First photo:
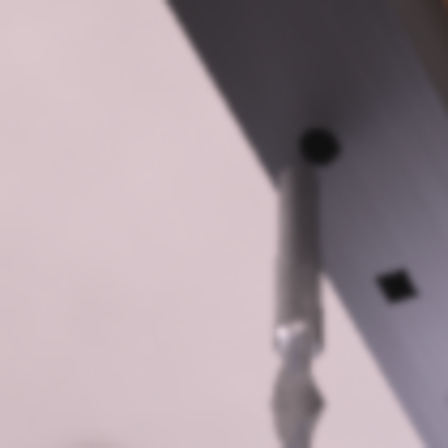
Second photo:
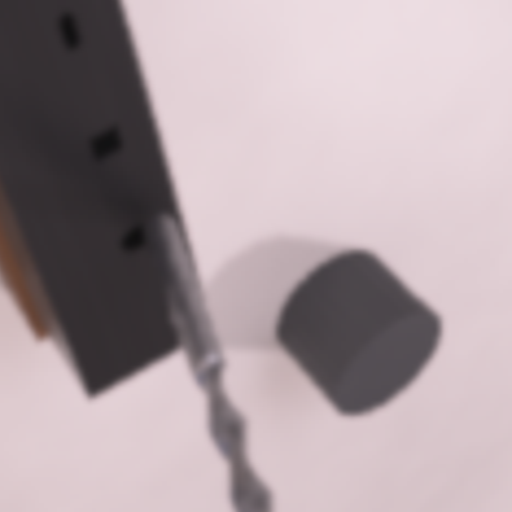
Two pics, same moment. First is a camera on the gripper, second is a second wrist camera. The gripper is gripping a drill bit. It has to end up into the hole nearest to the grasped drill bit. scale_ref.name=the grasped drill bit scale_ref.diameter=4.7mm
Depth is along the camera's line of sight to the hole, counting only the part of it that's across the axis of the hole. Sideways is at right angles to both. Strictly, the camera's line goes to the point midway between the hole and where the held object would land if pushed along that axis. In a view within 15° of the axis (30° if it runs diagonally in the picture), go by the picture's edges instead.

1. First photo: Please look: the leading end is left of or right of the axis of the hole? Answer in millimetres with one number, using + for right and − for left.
0.0

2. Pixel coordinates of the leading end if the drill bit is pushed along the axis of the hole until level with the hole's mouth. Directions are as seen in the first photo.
(304,172)

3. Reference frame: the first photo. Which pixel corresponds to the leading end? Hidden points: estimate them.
(298,181)

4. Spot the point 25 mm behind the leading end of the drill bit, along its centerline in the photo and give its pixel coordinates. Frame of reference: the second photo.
(198,337)

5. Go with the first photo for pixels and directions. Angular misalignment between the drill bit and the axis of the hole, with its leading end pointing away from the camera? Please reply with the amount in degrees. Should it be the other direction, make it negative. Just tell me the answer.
8

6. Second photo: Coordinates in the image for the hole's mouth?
(136,238)

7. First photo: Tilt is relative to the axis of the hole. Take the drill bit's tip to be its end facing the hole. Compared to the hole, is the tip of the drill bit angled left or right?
Left.

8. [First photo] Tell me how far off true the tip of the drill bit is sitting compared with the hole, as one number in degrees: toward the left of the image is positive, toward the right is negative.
14°

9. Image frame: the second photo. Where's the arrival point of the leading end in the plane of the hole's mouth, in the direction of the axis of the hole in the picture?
(152,217)

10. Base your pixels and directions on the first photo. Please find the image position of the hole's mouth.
(319,146)

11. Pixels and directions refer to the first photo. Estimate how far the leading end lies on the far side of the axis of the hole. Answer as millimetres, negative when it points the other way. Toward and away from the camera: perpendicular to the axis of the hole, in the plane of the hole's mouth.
4.1

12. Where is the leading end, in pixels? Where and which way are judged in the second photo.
(159,226)

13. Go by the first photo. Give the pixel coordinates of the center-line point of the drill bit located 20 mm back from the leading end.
(298,277)

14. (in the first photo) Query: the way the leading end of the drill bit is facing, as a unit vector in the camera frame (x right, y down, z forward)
[0.00, -0.55, 0.84]

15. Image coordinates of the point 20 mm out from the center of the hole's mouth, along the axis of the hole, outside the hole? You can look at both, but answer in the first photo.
(265,236)
